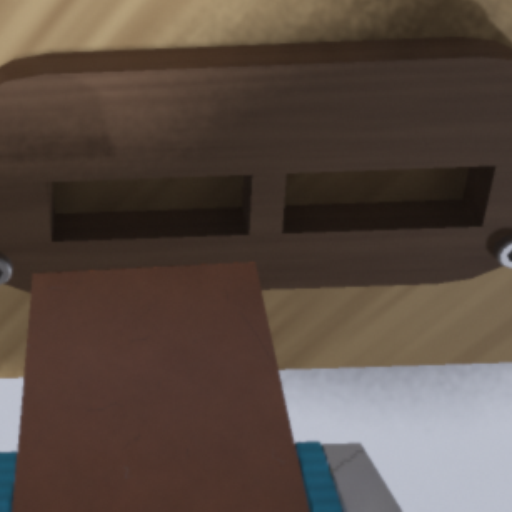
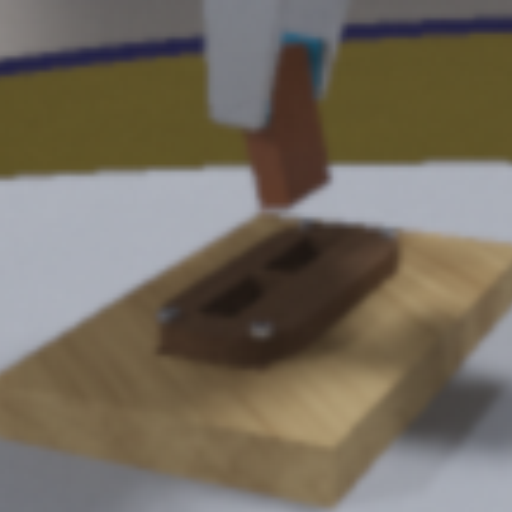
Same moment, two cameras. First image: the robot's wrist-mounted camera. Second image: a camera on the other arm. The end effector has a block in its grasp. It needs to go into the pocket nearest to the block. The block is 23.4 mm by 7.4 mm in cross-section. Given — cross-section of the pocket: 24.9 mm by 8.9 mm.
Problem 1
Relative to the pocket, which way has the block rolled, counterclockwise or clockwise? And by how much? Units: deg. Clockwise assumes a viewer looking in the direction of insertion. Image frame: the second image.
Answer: counterclockwise, 1 degree

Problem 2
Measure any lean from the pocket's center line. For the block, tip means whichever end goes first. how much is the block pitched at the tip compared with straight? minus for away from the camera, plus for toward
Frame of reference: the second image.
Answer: +4°

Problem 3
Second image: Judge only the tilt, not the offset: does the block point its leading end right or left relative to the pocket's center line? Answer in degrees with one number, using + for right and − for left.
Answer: 9

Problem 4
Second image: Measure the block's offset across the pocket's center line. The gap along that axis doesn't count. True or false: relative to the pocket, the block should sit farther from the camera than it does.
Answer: False

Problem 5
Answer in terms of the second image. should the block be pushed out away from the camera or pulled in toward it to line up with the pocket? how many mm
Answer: pulled in toward the camera, 1 mm
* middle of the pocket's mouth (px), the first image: [149, 209]
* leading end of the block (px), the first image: [144, 289]
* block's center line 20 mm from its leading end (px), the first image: [156, 470]
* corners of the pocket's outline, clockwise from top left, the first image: [45, 182], [252, 174], [249, 234], [51, 241]
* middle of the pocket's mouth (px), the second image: [301, 254]
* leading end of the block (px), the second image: [297, 197]
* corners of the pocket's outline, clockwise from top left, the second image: [259, 268], [306, 236], [341, 240], [295, 273]
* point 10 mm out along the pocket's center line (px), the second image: [300, 212]
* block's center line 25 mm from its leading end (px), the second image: [276, 90]
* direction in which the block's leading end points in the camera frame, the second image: [0.19, 0.88, 0.43]
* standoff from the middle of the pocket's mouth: 13 mm
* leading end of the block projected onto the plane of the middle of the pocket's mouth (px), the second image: [298, 252]
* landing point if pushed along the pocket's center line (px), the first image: [140, 216]

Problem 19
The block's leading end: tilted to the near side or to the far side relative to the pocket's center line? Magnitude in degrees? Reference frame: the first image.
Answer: near side, 10 degrees

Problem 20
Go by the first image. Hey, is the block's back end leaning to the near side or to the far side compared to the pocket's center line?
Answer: far side
